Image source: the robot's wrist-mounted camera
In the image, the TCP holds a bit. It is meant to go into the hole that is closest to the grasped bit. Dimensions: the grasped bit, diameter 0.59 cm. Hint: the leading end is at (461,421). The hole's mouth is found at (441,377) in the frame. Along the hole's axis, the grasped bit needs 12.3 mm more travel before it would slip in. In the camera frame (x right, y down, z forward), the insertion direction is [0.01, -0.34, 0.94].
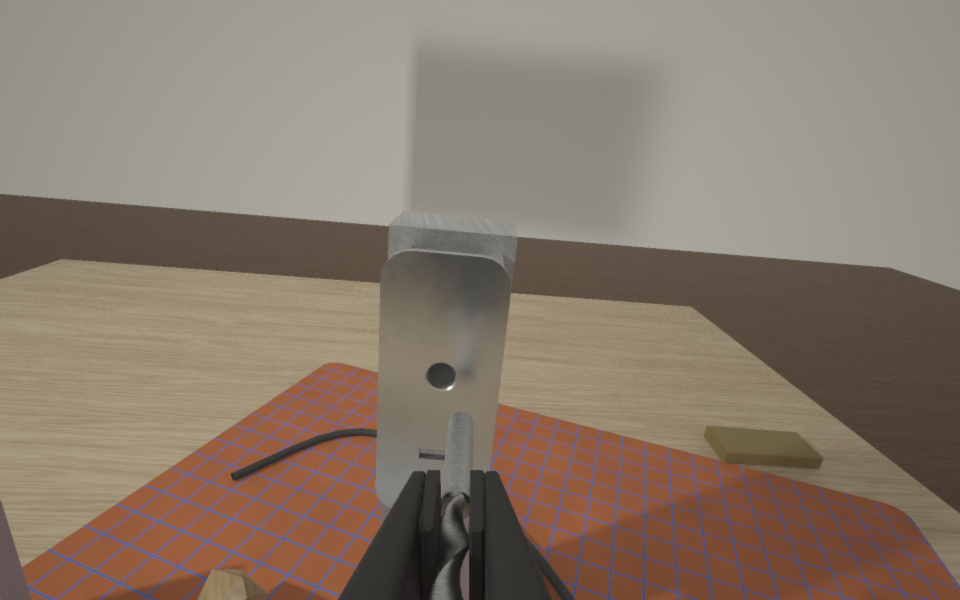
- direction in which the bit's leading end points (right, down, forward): [0.00, -0.19, 0.98]
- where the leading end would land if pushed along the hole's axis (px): (463,395)
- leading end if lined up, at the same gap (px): (436,401)

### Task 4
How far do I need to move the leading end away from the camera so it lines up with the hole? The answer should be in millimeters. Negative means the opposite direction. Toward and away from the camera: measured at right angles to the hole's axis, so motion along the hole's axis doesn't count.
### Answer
-4.9

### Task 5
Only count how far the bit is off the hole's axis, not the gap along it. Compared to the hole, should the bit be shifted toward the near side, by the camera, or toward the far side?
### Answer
Toward the near side, 4.9 mm.

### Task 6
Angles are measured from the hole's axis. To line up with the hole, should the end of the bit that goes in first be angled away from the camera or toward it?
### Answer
toward
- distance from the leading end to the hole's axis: 8.2 mm
